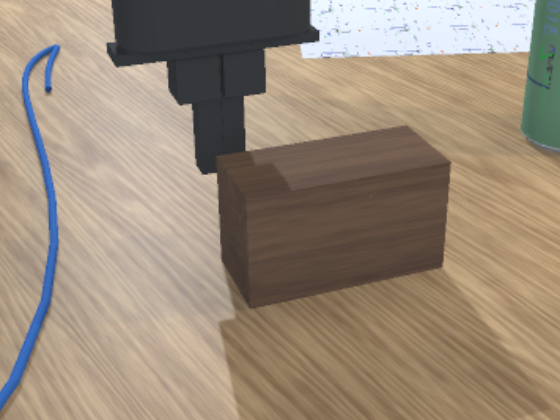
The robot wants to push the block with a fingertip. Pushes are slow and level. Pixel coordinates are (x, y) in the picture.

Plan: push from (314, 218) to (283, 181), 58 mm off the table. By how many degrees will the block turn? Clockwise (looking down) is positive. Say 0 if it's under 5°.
22
